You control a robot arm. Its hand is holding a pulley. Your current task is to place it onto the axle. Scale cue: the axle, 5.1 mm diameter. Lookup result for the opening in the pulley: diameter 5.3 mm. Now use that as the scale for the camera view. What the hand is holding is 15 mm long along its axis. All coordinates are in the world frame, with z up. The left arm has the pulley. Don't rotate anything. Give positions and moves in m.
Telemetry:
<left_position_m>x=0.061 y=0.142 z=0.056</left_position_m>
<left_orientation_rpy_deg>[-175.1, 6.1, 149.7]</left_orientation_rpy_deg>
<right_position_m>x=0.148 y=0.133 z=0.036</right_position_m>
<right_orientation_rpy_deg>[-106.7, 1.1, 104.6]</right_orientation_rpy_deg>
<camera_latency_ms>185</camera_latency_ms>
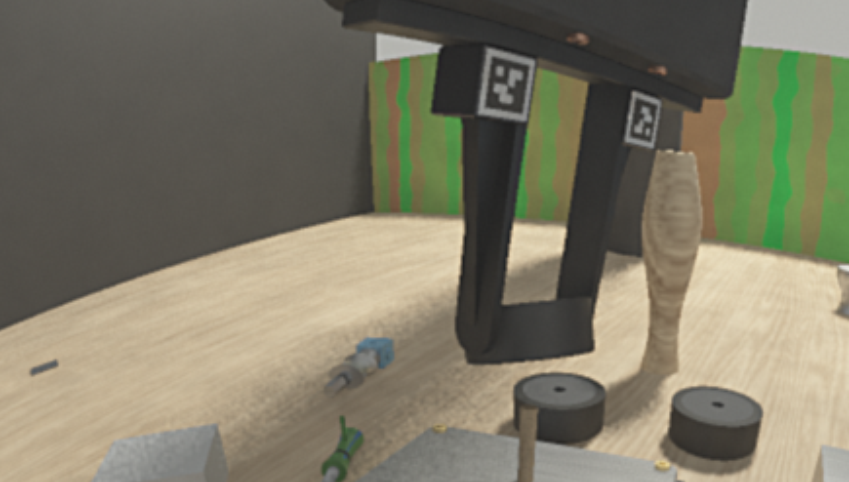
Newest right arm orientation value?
[-106.7, 1.1, 104.6]

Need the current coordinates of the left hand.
x=0.061 y=0.142 z=0.056

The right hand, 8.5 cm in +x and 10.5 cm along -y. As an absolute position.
x=0.233 y=0.028 z=0.036
